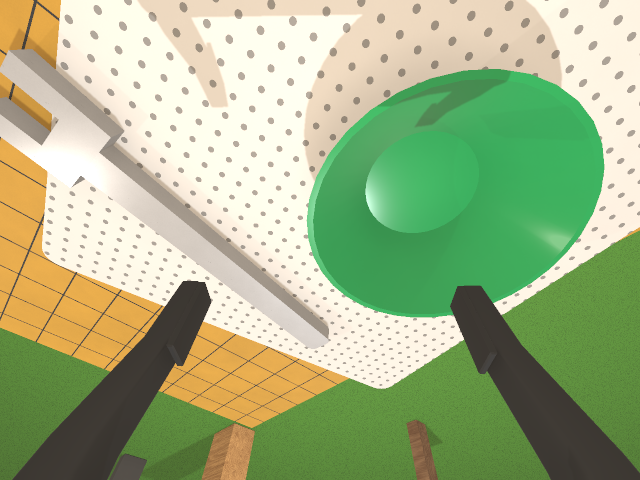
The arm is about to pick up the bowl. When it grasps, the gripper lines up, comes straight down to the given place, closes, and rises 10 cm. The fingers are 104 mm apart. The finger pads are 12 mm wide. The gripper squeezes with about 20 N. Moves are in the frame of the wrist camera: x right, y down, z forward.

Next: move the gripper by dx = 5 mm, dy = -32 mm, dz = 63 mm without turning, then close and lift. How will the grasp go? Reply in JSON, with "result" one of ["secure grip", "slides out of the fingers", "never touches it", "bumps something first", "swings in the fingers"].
{"result": "swings in the fingers"}

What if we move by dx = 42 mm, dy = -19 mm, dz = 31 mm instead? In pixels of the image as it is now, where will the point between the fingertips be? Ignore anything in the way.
(405, 246)

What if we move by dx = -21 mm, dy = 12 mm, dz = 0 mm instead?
(280, 322)

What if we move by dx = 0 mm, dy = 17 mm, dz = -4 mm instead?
(329, 337)

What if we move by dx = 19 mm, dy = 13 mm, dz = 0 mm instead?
(374, 323)
